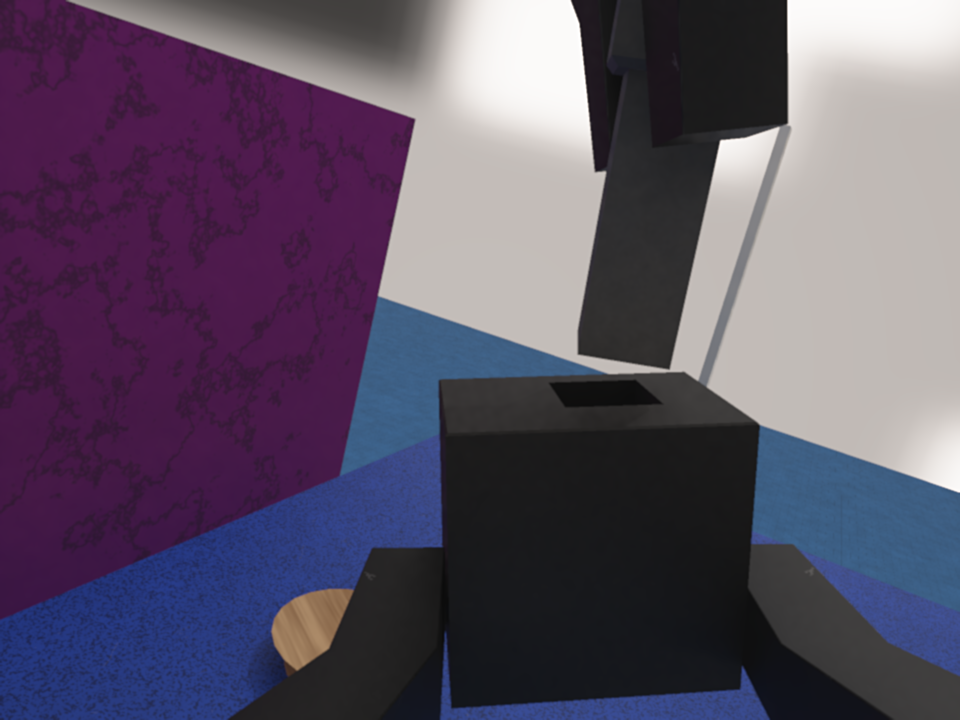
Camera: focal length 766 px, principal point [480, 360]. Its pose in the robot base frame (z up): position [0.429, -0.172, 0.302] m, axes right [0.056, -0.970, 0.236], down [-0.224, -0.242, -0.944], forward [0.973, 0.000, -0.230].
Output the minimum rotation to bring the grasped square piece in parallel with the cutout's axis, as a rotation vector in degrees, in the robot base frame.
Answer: [-9, 4, -1]

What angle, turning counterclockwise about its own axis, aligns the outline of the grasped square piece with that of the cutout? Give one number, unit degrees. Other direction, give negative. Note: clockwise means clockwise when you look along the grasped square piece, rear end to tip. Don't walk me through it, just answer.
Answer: 12

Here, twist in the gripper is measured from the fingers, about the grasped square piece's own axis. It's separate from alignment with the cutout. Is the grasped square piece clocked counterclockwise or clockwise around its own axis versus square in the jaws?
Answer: Clockwise

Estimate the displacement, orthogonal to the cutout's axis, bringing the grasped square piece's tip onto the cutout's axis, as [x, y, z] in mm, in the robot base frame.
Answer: [-1.4, 2.3, -0.6]
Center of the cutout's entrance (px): [602, 392]

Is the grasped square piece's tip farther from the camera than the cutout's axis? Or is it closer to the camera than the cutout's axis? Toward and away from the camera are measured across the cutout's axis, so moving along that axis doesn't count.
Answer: Farther

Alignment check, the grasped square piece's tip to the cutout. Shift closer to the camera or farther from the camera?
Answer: Closer

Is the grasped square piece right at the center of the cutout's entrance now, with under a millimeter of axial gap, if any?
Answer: No
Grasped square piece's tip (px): [620, 349]

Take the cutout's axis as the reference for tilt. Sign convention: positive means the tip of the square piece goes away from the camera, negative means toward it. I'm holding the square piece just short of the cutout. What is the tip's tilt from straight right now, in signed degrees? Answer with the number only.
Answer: 4
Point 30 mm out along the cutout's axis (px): [608, 158]
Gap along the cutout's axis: 6 mm
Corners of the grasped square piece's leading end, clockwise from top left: [577, 331], [660, 344], [669, 369], [577, 354]
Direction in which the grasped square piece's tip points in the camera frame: [-0.13, 0.94, 0.31]

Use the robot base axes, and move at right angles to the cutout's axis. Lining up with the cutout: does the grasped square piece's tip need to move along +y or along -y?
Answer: +y
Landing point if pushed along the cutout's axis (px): [619, 390]

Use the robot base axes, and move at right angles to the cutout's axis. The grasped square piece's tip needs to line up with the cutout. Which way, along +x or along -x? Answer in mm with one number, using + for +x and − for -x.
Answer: -1

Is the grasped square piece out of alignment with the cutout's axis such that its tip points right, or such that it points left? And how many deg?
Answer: 9 degrees left
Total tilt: 10 degrees
